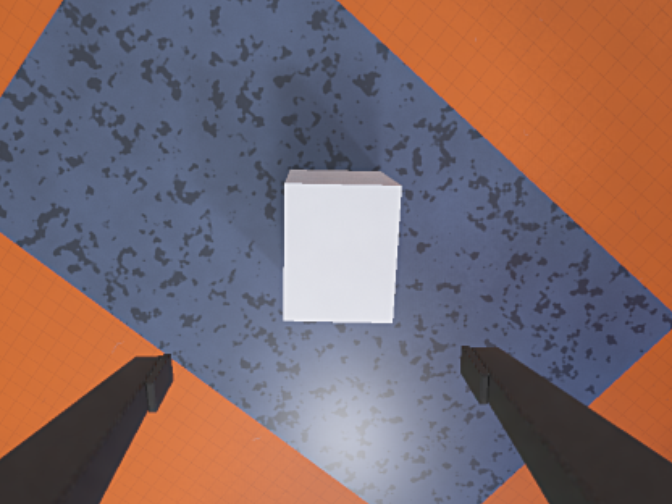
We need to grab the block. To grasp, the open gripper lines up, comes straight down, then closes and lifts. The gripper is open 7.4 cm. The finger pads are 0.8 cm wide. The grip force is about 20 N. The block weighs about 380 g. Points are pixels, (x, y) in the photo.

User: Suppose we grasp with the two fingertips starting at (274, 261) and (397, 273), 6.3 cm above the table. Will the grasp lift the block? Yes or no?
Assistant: Yes
